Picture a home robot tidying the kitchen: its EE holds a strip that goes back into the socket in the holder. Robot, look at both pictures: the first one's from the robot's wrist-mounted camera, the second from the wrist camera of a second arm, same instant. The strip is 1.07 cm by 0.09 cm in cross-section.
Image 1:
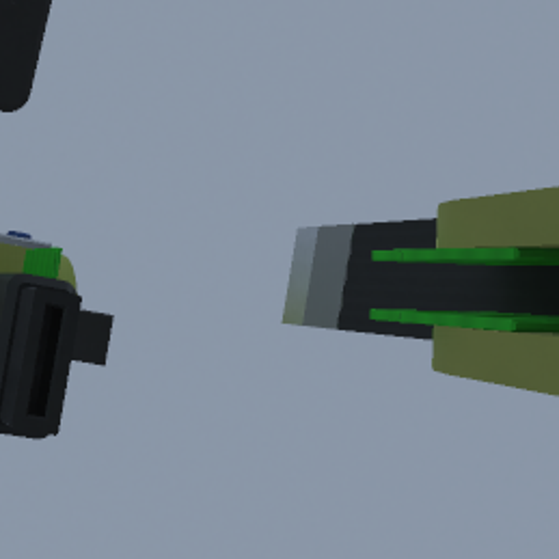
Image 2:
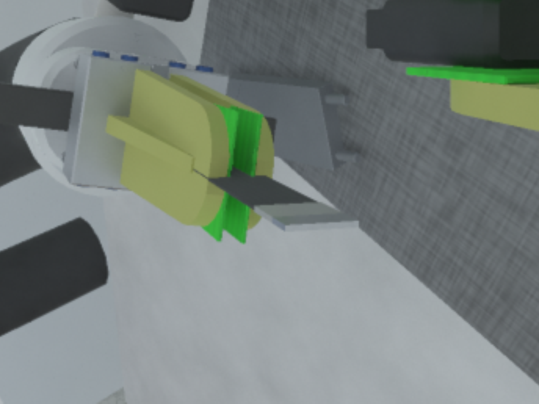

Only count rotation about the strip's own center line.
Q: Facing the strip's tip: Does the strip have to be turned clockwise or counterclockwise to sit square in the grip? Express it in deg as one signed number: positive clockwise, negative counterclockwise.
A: 8

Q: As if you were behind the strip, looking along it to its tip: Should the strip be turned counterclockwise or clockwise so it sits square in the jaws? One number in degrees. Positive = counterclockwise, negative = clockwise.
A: 8
